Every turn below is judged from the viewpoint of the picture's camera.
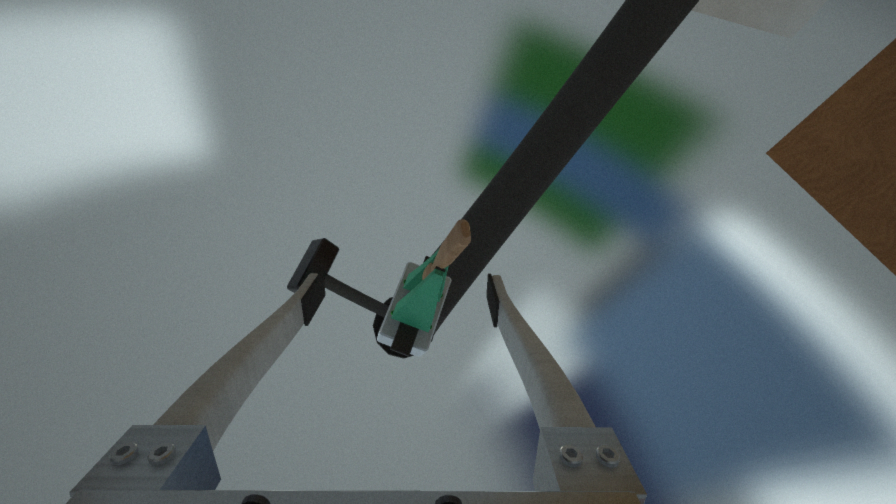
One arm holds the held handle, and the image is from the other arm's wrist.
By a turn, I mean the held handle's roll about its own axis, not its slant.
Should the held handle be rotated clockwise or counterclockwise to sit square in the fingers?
Clockwise
